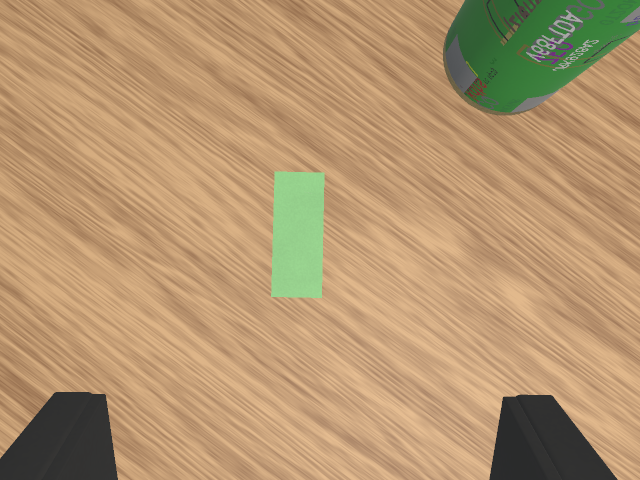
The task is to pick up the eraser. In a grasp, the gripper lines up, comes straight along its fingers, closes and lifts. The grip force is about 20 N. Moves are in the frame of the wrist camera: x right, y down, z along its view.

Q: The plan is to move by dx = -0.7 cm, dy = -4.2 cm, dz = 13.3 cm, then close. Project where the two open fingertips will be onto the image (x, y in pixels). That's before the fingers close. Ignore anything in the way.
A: (220, 221) and (374, 223)

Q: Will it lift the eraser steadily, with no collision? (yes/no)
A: yes

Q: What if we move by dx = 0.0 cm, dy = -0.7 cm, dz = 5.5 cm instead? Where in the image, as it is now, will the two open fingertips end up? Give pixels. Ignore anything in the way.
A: (192, 341) and (428, 343)
